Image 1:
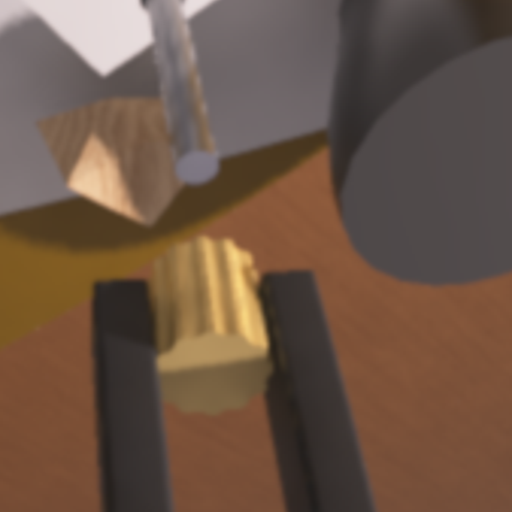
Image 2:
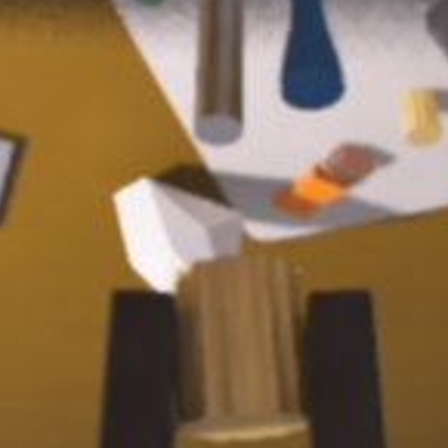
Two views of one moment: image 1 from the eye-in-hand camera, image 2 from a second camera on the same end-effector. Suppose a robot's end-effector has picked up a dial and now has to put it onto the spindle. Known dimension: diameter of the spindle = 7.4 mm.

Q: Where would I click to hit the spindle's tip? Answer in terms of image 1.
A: [197, 167]

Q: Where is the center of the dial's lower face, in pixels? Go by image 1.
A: [201, 279]

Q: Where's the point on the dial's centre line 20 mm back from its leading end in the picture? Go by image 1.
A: [212, 372]

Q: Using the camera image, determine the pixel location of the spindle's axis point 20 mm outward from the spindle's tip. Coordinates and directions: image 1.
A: [213, 255]

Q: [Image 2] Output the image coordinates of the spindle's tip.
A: [218, 131]

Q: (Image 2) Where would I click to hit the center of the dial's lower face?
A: [234, 276]

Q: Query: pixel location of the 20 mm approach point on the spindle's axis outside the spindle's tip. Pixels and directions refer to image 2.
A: [215, 247]

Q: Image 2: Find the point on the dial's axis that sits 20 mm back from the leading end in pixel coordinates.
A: [245, 423]

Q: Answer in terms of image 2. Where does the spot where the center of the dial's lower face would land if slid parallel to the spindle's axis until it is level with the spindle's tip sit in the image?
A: [235, 130]

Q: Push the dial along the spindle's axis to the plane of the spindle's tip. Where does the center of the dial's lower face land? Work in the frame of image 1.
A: [182, 168]

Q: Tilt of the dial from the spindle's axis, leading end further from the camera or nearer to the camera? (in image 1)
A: Further

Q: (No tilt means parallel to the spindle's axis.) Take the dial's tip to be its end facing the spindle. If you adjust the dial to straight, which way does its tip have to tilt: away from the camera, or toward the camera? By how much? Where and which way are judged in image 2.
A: Away from the camera, 9 degrees
